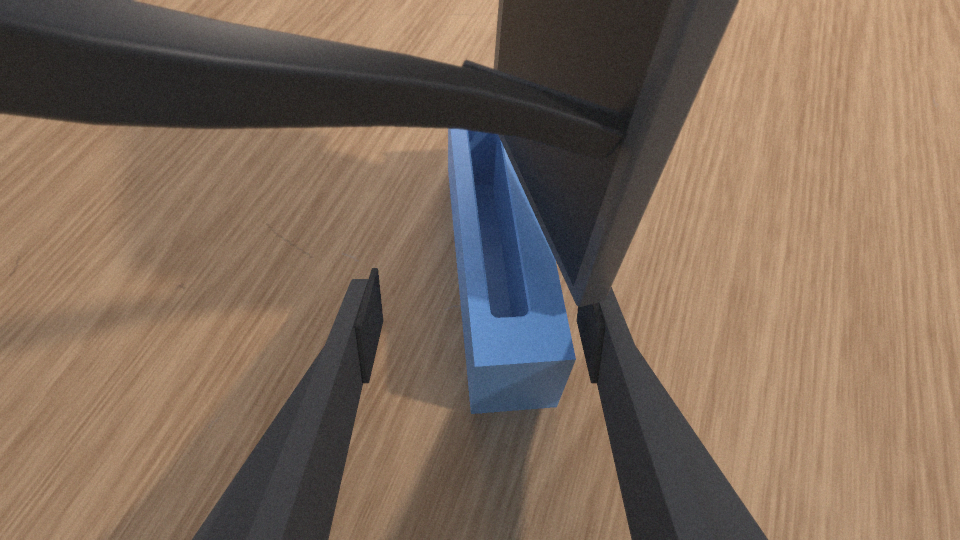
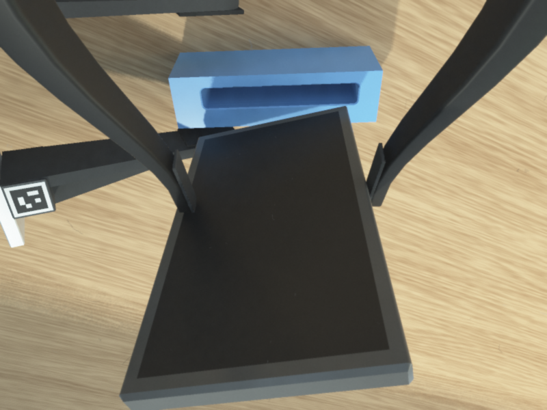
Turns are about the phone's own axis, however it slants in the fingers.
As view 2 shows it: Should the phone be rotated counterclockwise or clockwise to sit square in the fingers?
Clockwise
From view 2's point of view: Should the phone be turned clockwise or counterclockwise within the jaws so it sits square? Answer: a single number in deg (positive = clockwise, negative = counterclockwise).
+12
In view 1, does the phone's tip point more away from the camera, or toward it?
Away
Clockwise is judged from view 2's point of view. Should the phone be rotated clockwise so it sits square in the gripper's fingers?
Yes
